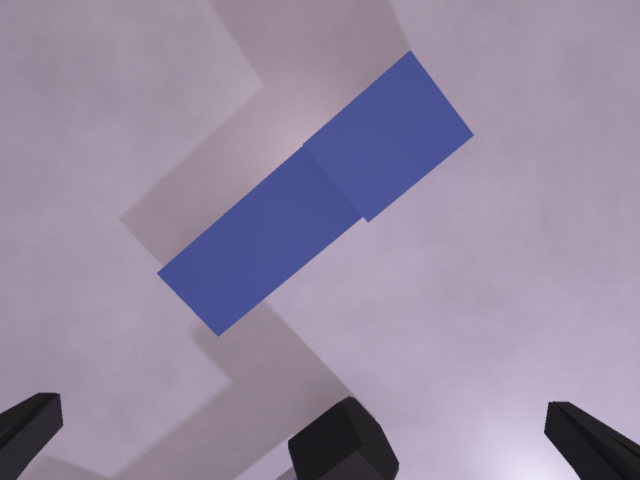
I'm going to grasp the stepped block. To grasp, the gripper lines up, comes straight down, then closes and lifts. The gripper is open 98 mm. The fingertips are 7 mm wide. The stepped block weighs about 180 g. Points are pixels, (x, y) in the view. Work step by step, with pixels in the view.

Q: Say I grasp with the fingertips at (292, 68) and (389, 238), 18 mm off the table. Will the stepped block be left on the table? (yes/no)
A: Way in: clear.
The fingers overlap it by 18 mm from their tips.
Width at the pads: 50 mm
Once gripped, the pads press on it about 10° from head-on.
Weight: about 180 g
Center of mass: (327, 186), 14 mm horizontally from the middle of where it's gripped
The pads can hold that.
Answer: no
